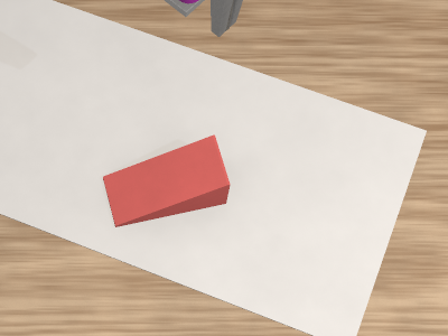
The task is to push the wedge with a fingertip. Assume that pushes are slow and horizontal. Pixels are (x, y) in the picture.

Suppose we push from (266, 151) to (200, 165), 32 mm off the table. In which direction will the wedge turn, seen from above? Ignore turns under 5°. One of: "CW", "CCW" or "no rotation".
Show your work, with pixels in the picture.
In the picture, it goes mostly left.
The center of mass is at (180, 181). Projected to the push's height, it's at (181, 170).
The push's line passes through the center of mass.
Pushing left, through the center of mass, slides it with almost no turn.
Answer: no rotation
